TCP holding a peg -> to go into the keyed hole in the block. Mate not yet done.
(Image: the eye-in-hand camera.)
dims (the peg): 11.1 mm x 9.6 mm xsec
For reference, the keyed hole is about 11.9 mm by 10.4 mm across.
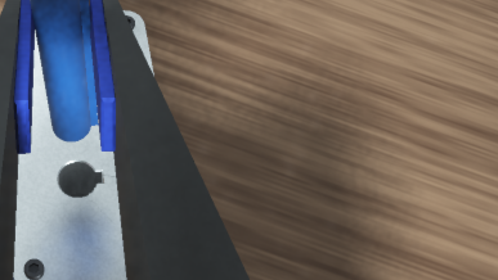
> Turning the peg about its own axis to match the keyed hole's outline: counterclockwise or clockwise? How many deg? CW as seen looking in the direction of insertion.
Clockwise, 3°
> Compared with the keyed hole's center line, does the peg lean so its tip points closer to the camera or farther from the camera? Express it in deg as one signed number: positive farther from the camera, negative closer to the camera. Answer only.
0
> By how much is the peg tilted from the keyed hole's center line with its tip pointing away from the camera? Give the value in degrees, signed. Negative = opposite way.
0
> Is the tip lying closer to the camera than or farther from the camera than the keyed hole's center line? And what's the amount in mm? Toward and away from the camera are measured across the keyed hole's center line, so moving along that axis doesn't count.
Farther, 1 mm
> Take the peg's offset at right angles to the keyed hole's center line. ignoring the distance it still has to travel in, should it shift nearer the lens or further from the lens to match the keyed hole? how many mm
nearer the lens, 1 mm
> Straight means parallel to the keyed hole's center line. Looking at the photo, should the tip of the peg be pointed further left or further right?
It should be pointed further left.
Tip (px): (71, 125)
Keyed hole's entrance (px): (77, 178)
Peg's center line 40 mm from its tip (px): (59, 30)
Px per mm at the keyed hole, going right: 3.7
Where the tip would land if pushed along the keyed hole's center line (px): (73, 174)
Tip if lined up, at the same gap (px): (76, 130)
